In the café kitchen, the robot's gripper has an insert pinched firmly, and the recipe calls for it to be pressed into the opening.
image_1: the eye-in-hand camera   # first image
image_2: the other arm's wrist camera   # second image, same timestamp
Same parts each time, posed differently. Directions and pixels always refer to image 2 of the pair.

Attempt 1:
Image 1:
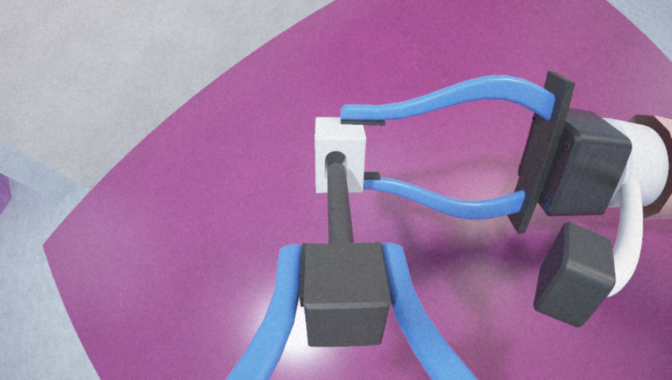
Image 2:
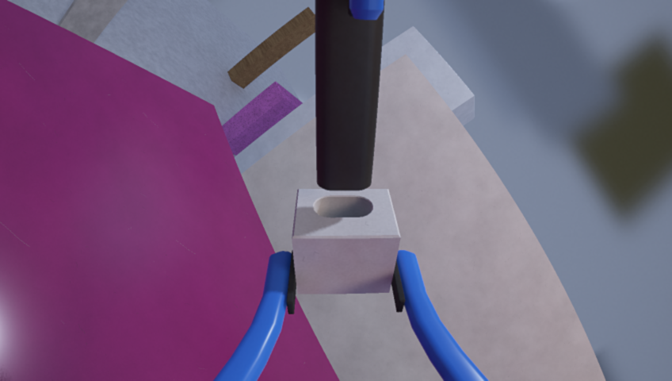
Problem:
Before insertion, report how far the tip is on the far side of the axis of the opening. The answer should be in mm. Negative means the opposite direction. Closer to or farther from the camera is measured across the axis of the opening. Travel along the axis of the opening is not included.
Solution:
0.0
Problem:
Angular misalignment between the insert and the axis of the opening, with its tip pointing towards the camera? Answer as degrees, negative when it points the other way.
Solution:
0
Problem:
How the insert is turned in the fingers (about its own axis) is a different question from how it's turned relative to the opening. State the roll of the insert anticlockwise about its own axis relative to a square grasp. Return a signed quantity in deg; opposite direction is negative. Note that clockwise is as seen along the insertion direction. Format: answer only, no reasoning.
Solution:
0
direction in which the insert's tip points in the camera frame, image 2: [-0.02, 0.81, 0.58]
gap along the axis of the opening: 7.7 mm

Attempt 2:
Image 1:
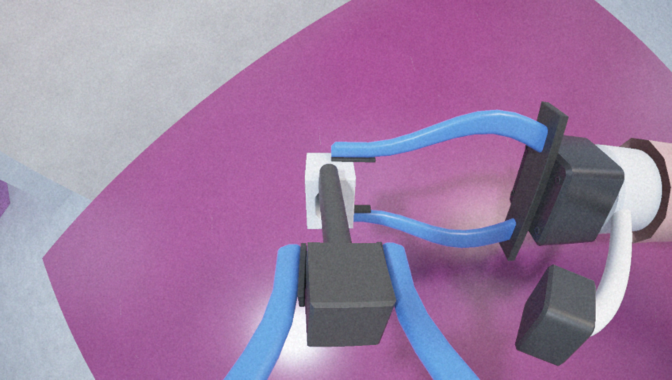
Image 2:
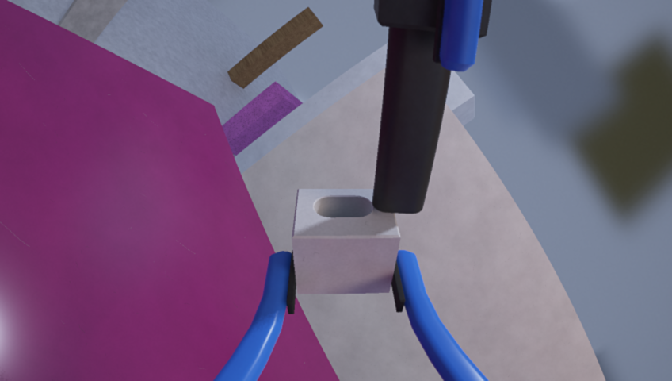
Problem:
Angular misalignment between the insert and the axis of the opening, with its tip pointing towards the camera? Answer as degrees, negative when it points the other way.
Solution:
-3
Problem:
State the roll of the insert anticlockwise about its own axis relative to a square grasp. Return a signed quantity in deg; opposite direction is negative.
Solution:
-5
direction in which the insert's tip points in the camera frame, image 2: [-0.02, 0.78, 0.62]
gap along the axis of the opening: 0.3 mm

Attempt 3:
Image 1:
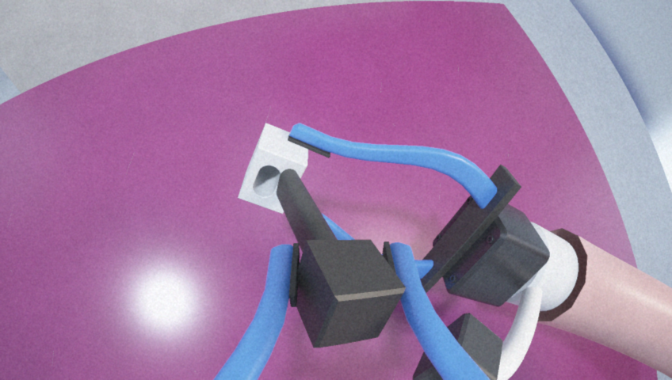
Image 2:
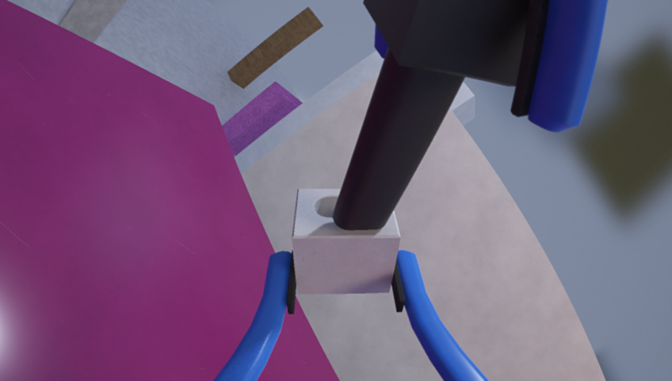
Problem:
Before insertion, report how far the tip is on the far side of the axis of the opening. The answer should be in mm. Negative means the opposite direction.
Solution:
-7.6
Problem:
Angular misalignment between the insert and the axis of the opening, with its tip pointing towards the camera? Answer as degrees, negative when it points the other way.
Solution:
-15
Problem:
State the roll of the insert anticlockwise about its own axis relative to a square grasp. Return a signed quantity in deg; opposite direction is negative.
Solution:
-16
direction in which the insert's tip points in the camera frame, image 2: [-0.19, 0.61, 0.77]
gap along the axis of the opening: 1.6 mm

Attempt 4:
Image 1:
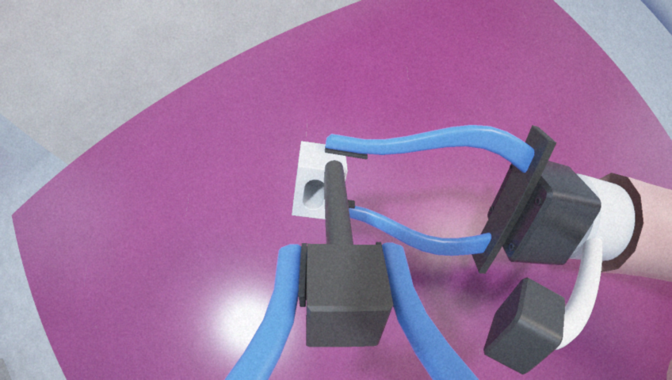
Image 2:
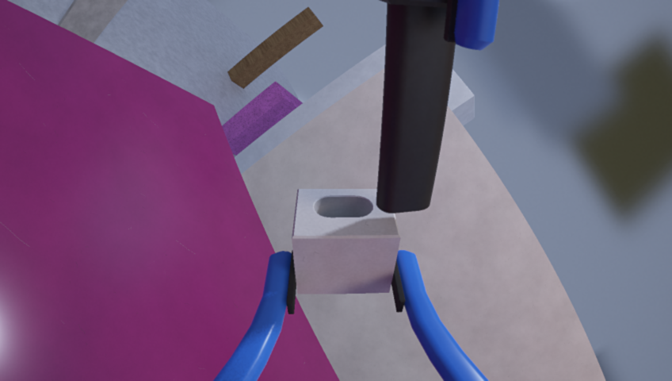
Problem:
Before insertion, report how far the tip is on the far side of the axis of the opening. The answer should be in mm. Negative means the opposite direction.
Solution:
-3.5
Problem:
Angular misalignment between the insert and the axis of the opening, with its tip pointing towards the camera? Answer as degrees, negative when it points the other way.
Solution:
-2
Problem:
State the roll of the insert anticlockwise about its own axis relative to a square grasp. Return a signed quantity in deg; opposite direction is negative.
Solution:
-4
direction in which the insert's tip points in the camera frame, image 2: [0.01, 0.80, 0.60]
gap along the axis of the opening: 5.2 mm

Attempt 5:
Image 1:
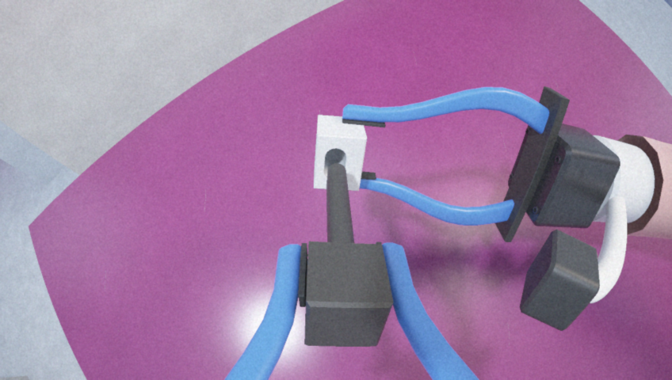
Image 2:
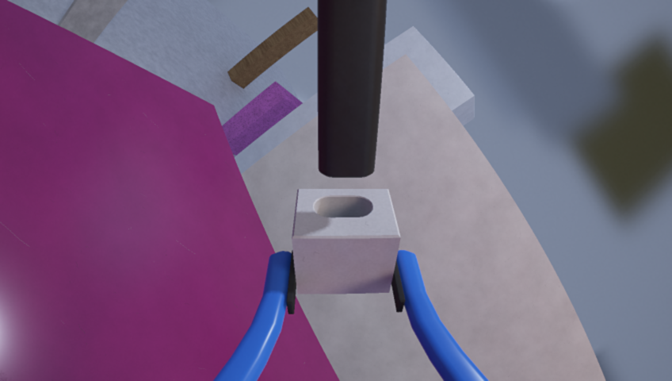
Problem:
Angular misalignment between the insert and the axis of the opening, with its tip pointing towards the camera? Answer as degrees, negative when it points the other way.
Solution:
0
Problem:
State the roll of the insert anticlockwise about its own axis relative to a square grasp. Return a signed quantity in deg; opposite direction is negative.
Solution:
-5
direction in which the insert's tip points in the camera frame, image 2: [-0.02, 0.81, 0.58]
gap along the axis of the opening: 12.0 mm
